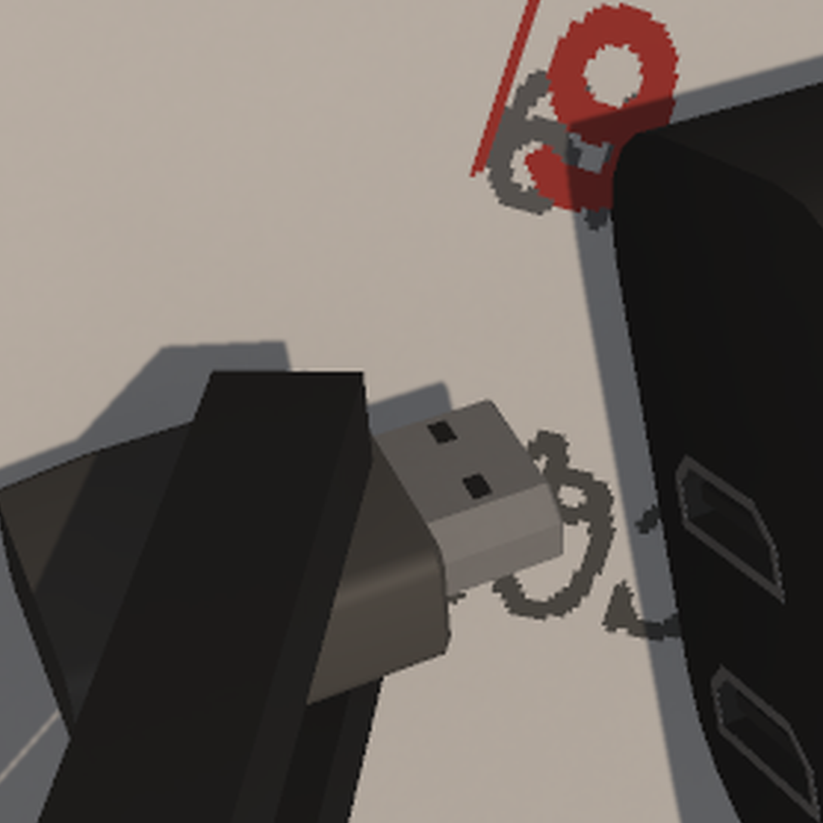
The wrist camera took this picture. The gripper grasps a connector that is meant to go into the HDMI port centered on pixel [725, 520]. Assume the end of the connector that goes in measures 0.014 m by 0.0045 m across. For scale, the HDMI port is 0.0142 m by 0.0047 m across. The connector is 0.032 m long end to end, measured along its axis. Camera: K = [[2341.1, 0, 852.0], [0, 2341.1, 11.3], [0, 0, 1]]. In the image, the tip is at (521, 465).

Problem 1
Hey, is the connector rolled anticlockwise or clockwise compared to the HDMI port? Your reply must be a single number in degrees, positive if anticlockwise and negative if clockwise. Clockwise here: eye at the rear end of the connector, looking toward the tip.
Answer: -19
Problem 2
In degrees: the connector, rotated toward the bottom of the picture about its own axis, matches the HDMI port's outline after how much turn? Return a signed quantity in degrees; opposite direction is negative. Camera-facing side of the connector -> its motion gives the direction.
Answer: -19
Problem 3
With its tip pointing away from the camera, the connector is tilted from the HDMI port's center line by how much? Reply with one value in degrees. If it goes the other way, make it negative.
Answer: 0
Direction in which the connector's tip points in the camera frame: [0.87, -0.23, 0.44]
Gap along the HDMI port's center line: 12.7 mm
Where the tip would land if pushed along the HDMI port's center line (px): (692, 407)
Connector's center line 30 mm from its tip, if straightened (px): (64, 619)
